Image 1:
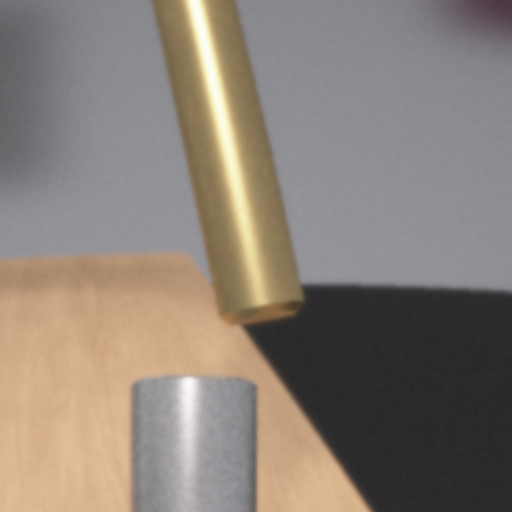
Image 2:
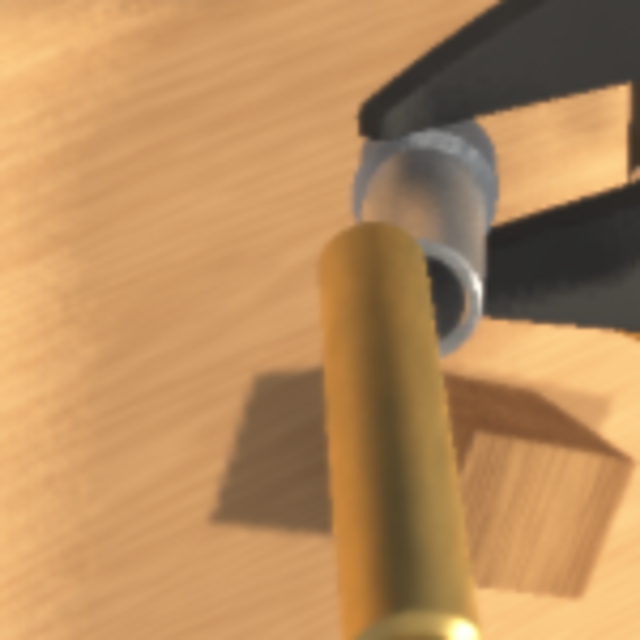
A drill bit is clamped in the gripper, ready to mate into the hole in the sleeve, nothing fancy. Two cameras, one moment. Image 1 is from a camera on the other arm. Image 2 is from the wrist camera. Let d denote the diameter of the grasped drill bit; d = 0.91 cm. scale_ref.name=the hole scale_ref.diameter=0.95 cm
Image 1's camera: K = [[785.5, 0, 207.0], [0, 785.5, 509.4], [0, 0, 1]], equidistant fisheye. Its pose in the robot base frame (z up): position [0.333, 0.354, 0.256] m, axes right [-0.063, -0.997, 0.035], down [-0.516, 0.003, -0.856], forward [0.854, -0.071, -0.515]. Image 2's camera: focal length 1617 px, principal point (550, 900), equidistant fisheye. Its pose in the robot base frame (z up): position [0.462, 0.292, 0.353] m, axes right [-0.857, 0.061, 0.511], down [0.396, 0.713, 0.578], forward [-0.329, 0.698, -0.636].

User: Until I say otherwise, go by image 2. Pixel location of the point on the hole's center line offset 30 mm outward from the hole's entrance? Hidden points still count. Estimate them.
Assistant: (397, 458)
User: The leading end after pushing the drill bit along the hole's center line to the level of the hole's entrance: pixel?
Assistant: (376, 231)
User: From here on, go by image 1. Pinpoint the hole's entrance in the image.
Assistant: (193, 382)
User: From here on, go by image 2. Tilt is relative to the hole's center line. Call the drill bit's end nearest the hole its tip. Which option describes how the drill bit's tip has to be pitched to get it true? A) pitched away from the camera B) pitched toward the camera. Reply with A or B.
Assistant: A
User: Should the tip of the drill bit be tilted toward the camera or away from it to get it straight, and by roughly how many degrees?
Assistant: Away from the camera, 10°
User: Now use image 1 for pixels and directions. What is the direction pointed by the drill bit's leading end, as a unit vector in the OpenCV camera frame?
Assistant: [0.20, 0.97, 0.14]
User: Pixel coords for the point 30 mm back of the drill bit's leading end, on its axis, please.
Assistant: (207, 59)
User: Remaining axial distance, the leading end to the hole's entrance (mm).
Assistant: 7 mm
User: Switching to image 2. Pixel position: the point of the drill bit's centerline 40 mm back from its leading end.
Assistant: (404, 579)
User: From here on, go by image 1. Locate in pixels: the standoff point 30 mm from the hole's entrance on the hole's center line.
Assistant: (194, 110)
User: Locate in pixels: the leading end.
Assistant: (263, 318)
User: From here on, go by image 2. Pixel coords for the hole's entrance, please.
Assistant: (413, 303)
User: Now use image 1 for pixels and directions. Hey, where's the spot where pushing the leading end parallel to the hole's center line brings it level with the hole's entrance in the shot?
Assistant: (263, 386)
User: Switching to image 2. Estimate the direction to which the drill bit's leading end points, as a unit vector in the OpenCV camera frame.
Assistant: [-0.14, -0.82, 0.56]
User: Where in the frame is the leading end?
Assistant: (371, 261)
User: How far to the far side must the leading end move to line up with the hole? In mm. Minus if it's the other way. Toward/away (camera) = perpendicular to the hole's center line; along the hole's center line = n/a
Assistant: 7
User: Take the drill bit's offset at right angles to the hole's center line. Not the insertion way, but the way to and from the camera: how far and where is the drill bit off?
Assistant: 7 mm too close to the camera
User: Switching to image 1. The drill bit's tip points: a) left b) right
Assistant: b
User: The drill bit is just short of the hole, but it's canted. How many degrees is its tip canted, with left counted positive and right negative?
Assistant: -11°
